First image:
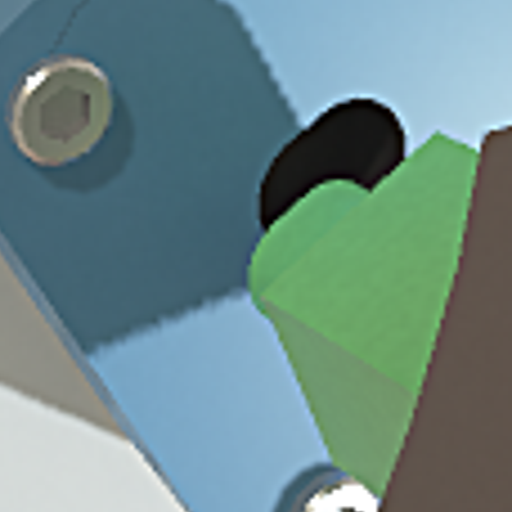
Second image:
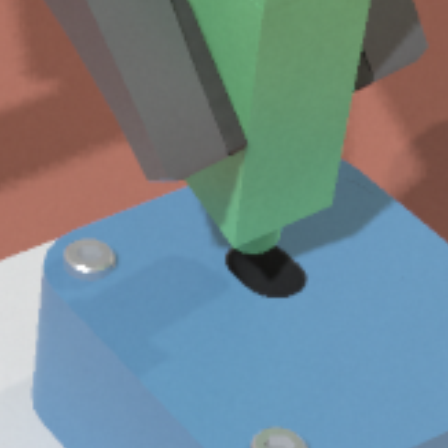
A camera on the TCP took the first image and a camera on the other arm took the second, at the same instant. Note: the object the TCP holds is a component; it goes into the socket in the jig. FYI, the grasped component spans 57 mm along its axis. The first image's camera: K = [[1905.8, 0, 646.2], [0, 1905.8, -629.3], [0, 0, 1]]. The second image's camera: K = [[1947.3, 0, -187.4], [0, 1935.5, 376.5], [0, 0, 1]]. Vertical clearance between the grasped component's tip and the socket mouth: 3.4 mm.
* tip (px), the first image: (306, 247)
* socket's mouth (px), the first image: (334, 177)
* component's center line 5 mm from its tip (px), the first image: (362, 279)
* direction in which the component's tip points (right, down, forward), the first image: [-0.72, -0.03, 0.70]
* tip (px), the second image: (246, 225)
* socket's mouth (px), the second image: (265, 269)
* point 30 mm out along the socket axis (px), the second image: (311, 37)
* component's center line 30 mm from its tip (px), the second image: (271, 35)
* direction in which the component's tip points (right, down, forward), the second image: [0.11, 0.53, 0.84]
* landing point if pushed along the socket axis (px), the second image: (242, 249)
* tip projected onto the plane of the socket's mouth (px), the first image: (282, 227)

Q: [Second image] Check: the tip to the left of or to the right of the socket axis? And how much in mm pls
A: left, 2.8 mm

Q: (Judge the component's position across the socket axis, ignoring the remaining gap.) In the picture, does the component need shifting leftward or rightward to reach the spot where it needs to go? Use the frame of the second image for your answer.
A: It needs shifting rightward.

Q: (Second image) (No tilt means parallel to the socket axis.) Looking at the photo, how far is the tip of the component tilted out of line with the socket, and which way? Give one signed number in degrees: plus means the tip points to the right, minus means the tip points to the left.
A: 2°

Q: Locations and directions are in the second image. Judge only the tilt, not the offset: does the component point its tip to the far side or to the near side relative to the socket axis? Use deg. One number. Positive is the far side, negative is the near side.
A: +14

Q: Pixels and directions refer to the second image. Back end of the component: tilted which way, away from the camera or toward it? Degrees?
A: Toward the camera, 14°

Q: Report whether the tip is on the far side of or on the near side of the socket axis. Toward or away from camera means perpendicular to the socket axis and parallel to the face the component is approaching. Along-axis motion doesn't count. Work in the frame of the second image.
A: far side

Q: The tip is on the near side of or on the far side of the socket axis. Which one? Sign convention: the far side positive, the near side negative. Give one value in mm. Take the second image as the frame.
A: +2.6

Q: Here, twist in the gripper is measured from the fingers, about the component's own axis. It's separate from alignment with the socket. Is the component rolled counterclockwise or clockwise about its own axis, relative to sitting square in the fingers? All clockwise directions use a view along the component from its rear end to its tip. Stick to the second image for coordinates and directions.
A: clockwise

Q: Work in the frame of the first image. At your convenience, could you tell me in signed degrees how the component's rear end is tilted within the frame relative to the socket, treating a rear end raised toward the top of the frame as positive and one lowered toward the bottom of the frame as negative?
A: -5°

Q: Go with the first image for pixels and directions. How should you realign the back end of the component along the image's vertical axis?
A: Tilt it up
